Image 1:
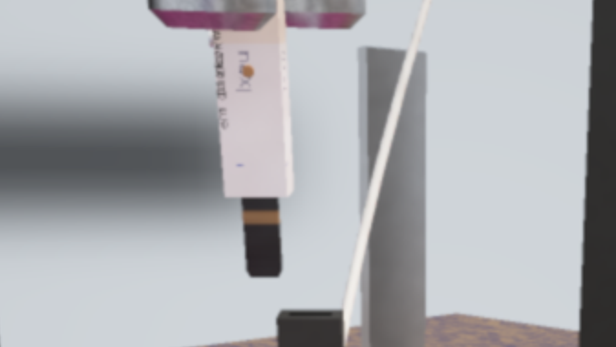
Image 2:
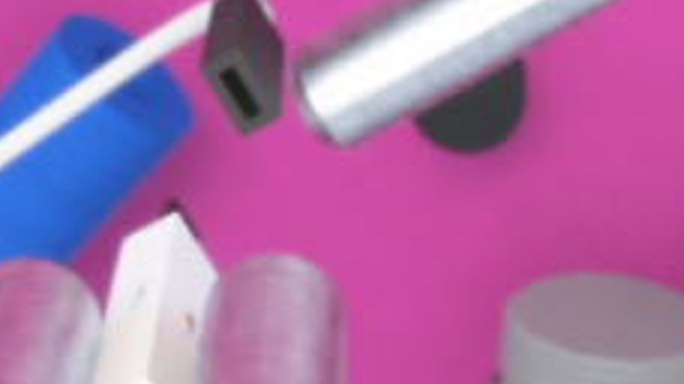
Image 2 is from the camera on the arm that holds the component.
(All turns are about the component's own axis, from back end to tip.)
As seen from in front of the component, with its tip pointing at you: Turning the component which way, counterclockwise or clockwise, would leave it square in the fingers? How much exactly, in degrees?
27 degrees counterclockwise
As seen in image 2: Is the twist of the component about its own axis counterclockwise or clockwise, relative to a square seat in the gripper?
counterclockwise
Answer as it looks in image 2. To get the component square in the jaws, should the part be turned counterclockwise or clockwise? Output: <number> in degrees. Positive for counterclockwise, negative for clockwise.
-27
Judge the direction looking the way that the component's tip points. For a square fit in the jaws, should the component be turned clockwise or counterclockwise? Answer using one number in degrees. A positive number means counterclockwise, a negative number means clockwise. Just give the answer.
-27
